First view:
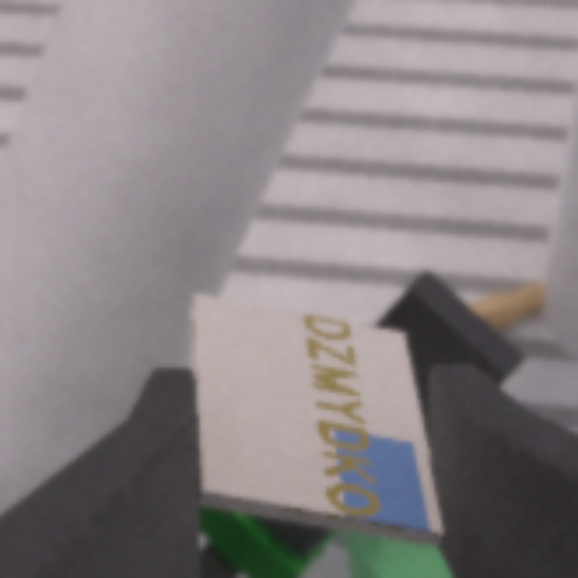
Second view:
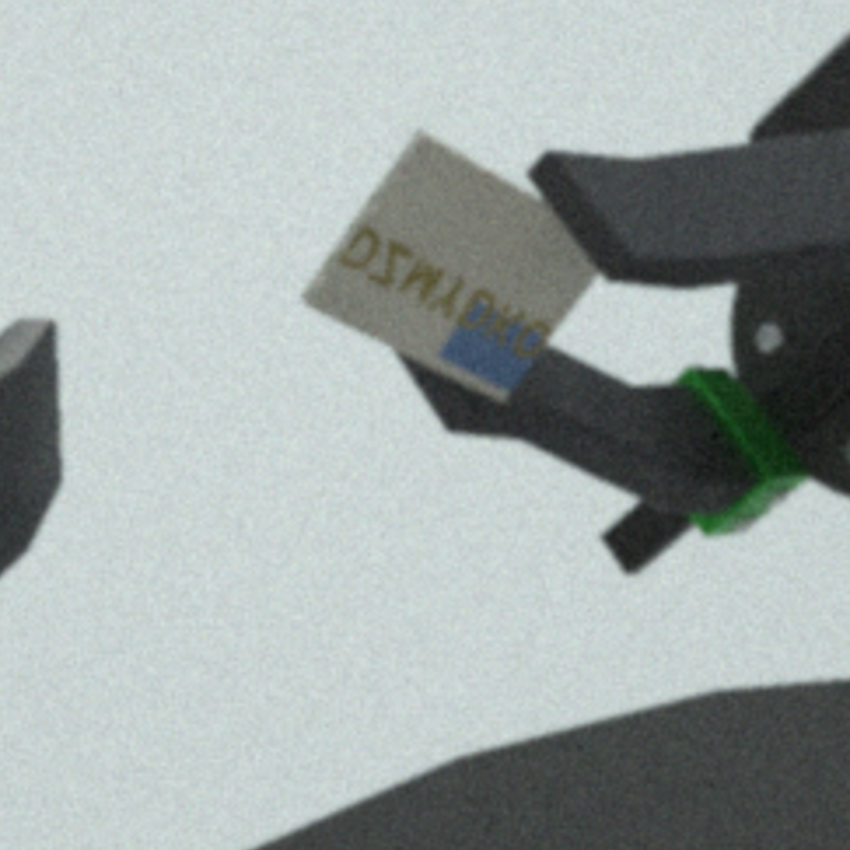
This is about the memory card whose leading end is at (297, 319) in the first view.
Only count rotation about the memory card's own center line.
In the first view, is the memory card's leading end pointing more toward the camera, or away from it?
away
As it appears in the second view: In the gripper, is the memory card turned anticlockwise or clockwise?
anticlockwise
